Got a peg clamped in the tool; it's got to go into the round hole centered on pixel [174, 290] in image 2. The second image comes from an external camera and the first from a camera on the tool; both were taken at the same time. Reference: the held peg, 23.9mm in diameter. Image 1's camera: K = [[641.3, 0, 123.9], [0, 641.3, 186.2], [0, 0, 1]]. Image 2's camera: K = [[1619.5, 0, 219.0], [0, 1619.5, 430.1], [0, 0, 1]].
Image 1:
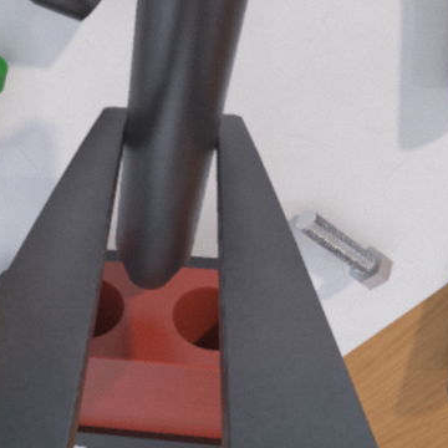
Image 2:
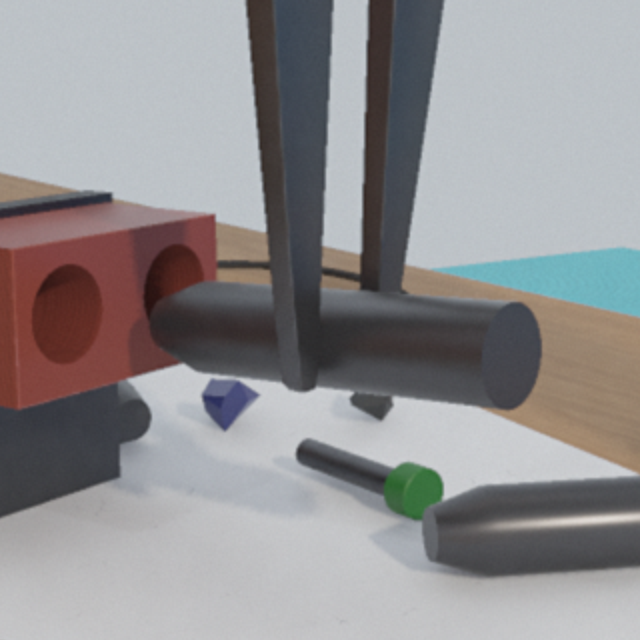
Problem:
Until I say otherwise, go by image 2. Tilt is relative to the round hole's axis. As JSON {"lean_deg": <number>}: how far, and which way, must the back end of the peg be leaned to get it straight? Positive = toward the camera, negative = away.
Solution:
{"lean_deg": -4}
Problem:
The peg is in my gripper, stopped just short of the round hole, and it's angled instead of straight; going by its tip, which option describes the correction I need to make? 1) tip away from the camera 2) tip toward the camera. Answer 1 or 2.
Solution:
2
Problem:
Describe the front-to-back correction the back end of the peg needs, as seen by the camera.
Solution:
Leaning away from the camera
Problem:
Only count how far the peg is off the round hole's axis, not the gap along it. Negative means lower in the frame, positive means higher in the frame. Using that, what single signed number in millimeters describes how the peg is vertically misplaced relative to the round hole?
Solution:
-8.9 mm
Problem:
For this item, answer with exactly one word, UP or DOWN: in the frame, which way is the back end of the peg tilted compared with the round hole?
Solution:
UP
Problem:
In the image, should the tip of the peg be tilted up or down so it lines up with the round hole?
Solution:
up
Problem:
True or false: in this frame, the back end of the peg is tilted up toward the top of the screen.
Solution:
True
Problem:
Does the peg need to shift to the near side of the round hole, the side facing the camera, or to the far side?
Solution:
far
